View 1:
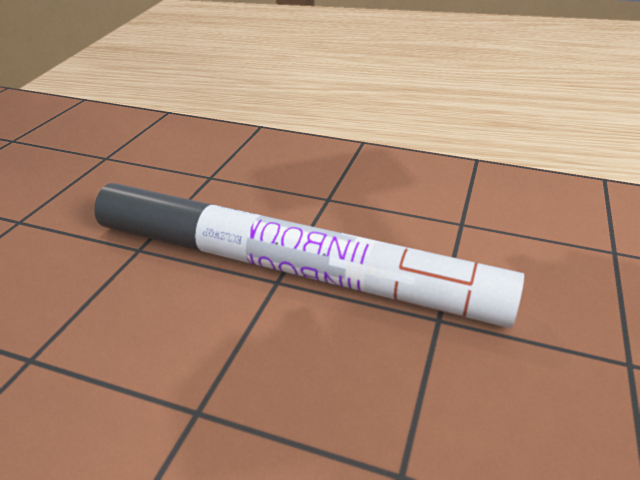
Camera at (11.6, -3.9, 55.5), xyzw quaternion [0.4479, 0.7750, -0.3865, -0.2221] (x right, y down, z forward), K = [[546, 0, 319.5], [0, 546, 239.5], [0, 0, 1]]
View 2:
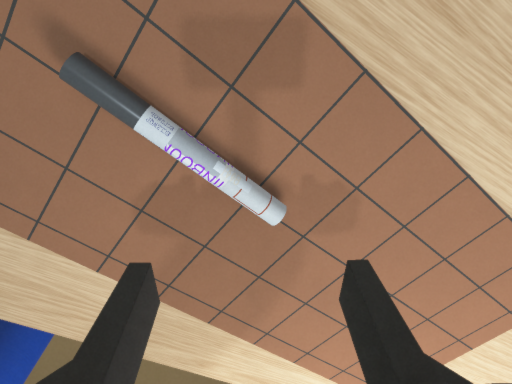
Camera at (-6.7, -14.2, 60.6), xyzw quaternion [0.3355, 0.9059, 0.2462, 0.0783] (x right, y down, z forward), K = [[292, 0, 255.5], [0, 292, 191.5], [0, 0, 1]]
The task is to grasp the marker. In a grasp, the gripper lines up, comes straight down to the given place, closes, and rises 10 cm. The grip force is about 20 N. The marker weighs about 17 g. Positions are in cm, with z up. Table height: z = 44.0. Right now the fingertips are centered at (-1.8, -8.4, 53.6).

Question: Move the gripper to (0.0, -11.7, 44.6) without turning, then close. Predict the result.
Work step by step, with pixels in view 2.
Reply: Open fingertips: (134, 148) and (243, 148)
Their height above the table: 0.6 cm
Way in: clear.
The fingers overlap it by 1.0 cm from their tips.
Width at the pads: 4.5 cm
Once gripped, the pads press on it head-on.
Weight: about 17 g
Center of mass: (188, 150), 0.1 cm horizontally from the middle of where it's gripped
The pads can hold that.
Answer: It's held firmly, and lifts cleanly.
